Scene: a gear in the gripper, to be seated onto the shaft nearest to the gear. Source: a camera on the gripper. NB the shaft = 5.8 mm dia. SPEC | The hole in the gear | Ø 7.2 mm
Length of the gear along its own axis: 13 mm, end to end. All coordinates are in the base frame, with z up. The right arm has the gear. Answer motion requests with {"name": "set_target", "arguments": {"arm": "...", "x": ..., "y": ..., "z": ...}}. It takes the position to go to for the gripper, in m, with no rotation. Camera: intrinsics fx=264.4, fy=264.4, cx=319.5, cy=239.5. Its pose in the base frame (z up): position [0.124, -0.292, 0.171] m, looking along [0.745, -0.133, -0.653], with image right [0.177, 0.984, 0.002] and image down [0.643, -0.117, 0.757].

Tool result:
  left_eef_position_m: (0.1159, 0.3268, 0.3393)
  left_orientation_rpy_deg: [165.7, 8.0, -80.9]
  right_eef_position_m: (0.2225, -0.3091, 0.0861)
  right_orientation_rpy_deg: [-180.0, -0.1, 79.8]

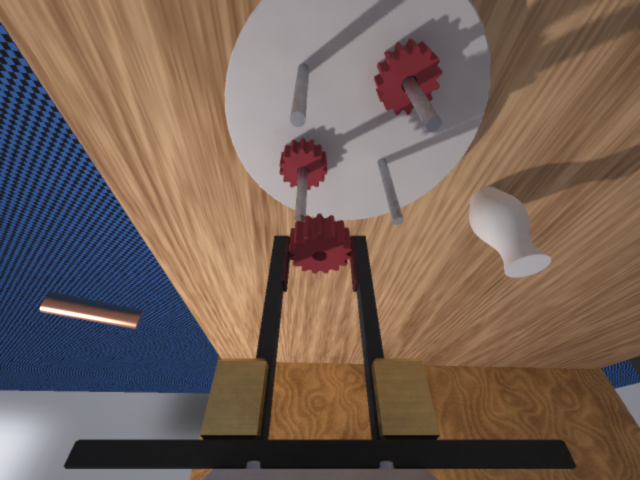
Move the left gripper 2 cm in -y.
{"name": "set_target", "arguments": {"arm": "left", "x": 0.1159, "y": 0.3068, "z": 0.3393}}

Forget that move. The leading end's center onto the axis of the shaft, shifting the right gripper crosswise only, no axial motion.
{"name": "set_target", "arguments": {"arm": "right", "x": 0.2178, "y": -0.3186, "z": 0.0861}}
